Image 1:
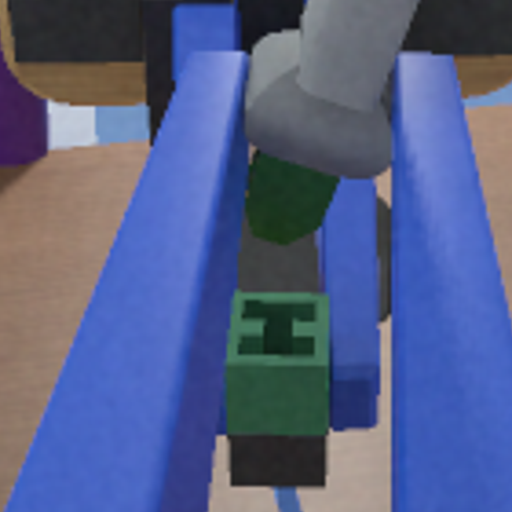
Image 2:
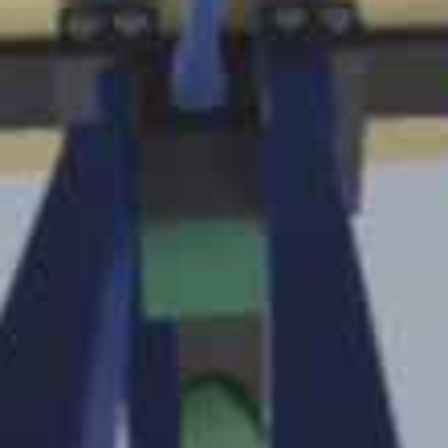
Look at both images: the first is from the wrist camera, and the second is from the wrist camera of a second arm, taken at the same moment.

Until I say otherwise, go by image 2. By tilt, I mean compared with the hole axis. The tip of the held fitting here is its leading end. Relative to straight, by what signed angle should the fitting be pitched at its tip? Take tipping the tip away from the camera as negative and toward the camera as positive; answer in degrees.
+11°

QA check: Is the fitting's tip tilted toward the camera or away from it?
The tip is tilted 11° away from the camera.

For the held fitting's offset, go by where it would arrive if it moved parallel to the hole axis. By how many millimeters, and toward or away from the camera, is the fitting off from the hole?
5 mm away from the camera.

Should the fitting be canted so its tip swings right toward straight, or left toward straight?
Right

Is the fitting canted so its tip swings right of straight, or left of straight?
Left
